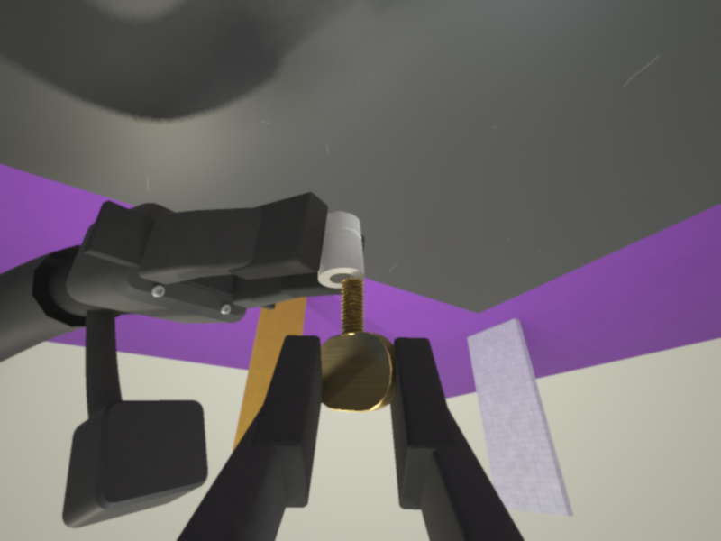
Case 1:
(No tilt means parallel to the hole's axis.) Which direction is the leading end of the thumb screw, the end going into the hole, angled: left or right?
right

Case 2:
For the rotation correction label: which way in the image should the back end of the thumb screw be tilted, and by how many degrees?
Right, 4°

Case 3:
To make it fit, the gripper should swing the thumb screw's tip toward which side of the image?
Left

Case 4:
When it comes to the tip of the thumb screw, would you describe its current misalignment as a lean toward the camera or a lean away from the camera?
Toward

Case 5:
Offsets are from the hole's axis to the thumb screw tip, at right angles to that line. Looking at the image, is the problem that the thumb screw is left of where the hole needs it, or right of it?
It's right of it.

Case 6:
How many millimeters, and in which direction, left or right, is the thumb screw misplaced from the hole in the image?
3.7 mm, right

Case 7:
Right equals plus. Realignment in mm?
-3.7 mm
